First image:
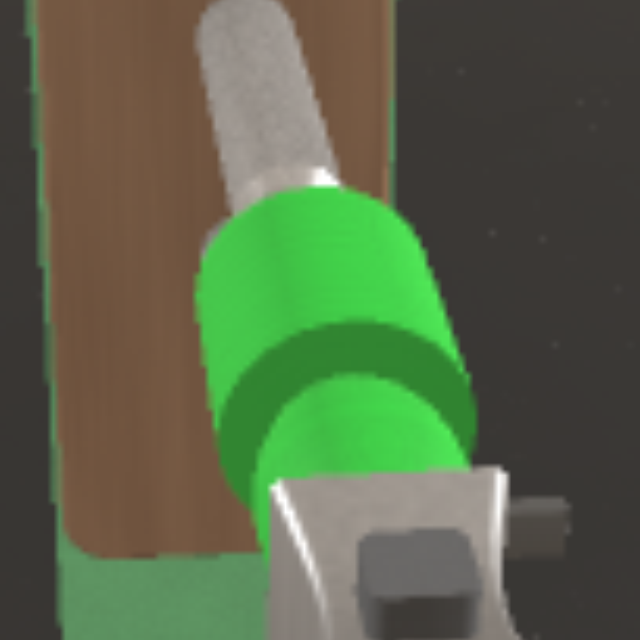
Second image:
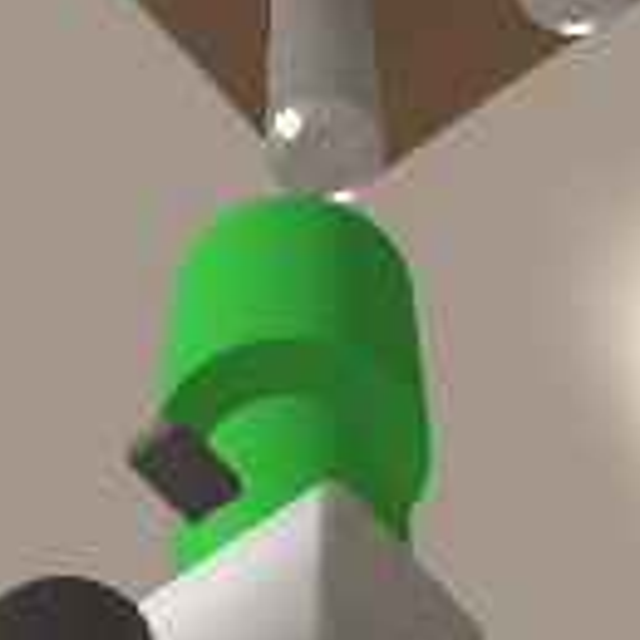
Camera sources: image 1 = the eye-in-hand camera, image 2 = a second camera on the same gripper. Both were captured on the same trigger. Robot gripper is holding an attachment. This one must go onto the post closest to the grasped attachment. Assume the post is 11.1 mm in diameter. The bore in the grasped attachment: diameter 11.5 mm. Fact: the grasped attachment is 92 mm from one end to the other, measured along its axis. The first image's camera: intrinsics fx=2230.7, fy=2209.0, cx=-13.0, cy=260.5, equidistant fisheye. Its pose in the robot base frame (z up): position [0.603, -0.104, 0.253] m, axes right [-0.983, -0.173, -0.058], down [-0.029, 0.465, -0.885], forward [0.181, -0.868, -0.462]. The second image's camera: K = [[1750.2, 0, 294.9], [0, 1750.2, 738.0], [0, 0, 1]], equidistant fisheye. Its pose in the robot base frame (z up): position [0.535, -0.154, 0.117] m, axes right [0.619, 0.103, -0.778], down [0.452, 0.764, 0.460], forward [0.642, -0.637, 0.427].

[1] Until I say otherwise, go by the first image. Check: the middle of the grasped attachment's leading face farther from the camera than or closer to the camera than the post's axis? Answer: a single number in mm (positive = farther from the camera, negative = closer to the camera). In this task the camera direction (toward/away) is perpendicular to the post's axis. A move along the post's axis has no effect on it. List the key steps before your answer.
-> The first image: leading end at [312, 289], post at [292, 223]
The second image: leading end at [292, 301], post at [325, 158]
Let g be the gap along the axis, d the offset away from the first image's camera, and s the offset to the right in the first image
s ≈ 0.2 mm
In the first image it looks 6.0 mm out along the axis: 0.46 g + 0.89 d = 6.0
In the second image it looks 11.9 mm out along the axis: 0.4 g - 0.69 d - 0.6 s = 11.9
Solving: g = 22.0 mm, d = -4.6 mm
So: -4.6
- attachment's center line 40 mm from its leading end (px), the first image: [377, 557]
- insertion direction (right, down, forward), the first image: [0.01, -0.46, 0.89]
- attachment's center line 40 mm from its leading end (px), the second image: [291, 598]
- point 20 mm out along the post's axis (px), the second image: [329, 254]
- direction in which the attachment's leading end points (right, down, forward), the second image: [0.00, -0.68, 0.73]
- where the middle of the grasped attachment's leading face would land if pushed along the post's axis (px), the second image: [292, 191]
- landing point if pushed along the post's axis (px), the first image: [284, 180]
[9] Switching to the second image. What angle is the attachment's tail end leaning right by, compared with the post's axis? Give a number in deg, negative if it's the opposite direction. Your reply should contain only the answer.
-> 0
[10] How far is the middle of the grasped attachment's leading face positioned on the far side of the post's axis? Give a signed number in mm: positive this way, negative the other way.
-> 3.4
